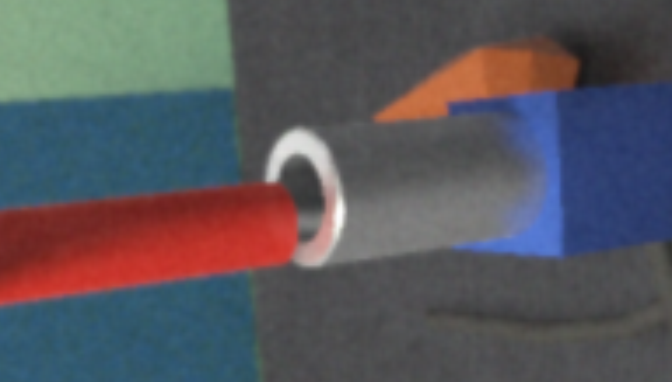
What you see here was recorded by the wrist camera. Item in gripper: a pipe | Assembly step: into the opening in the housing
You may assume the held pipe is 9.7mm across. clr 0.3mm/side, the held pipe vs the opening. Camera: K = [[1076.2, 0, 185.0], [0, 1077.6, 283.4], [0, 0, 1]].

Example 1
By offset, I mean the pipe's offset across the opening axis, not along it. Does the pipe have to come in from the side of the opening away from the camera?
Yes
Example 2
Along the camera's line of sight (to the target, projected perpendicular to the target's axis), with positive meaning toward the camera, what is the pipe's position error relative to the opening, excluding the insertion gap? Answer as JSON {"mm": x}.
{"mm": -3.9}
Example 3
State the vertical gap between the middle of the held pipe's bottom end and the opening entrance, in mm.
1.2
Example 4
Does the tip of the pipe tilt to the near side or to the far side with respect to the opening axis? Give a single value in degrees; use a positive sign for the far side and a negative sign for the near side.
0
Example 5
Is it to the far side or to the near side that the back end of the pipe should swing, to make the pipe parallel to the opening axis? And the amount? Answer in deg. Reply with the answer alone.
0°
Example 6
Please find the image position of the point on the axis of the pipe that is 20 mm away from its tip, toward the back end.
(117, 242)
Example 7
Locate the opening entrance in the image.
(299, 198)
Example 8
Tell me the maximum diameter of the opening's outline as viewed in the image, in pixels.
91
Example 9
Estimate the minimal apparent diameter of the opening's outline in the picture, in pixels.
48
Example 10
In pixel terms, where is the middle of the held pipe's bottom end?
(275, 222)
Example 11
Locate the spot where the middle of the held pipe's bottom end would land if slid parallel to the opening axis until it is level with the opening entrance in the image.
(284, 221)
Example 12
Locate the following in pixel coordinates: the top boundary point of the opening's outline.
(294, 153)
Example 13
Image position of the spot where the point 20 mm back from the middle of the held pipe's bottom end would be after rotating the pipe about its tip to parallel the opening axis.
(117, 242)
